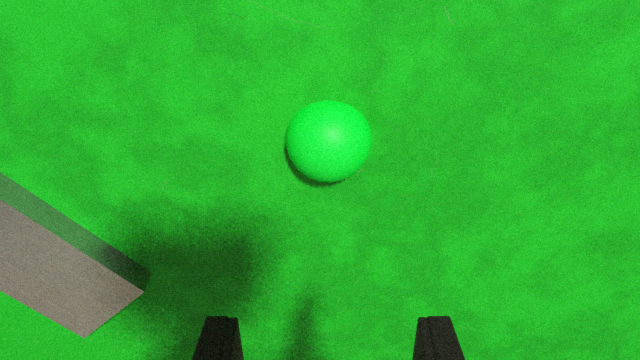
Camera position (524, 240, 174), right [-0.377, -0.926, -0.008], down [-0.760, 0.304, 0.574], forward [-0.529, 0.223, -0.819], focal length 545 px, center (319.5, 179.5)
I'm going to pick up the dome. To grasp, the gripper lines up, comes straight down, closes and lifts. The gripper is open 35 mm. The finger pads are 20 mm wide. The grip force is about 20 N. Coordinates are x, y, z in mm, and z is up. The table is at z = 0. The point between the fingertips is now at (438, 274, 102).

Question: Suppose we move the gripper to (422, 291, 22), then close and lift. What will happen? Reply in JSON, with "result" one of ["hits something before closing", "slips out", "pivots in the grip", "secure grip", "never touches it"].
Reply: {"result": "never touches it"}

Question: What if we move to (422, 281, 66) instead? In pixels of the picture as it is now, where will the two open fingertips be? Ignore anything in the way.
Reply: (260, 282) and (387, 282)

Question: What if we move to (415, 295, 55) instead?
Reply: (234, 280) and (349, 280)

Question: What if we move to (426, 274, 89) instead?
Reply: (272, 333) and (420, 333)

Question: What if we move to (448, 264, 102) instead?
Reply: (266, 304) and (449, 304)

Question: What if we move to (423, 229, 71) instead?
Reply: (450, 237) and (592, 237)

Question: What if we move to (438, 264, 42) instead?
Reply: (300, 171) and (421, 170)

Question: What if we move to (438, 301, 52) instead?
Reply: (180, 228) and (300, 228)
